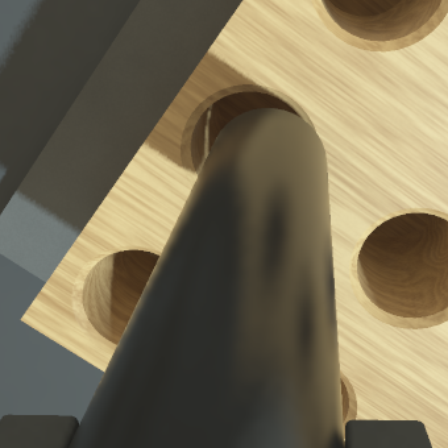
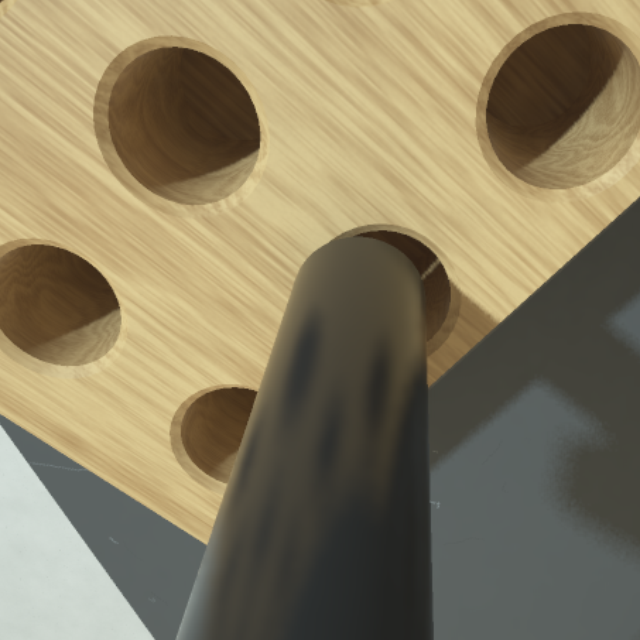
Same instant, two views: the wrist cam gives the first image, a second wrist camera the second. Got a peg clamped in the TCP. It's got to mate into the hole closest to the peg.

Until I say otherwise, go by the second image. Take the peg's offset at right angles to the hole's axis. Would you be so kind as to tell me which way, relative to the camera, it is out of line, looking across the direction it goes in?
Toward the camera
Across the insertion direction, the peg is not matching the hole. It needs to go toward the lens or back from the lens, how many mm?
Back from the lens, 1.4 mm.
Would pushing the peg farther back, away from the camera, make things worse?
No
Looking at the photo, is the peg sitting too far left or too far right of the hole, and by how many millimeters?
Too far left, 4.5 mm
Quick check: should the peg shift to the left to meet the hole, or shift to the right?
It should shift to the right.
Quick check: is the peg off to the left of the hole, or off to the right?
It's off to the left.
